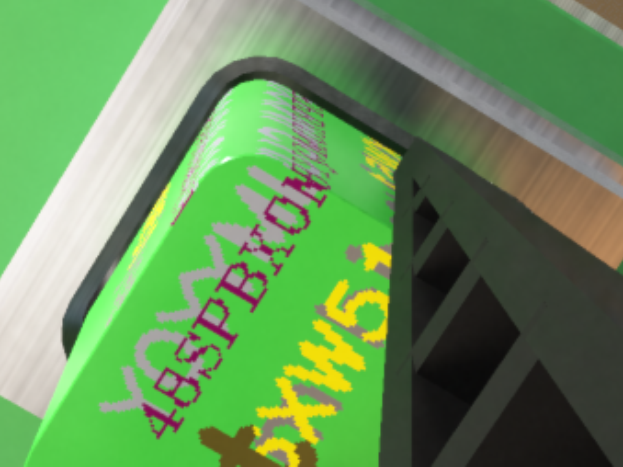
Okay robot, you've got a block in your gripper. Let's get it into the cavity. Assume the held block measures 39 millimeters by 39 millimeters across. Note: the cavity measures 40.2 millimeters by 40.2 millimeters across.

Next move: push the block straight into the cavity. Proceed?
Yes. It's lined up and straight, so guide it straight in.

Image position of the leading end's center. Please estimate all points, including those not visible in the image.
x=302, y=297

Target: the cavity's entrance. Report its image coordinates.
x=303, y=295

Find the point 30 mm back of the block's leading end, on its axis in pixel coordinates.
x=305, y=420

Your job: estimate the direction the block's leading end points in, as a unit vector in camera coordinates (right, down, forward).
[0.00, -0.15, 0.99]

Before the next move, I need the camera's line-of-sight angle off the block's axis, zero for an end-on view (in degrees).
21°

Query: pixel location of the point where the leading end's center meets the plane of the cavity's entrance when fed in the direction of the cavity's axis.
x=302, y=293
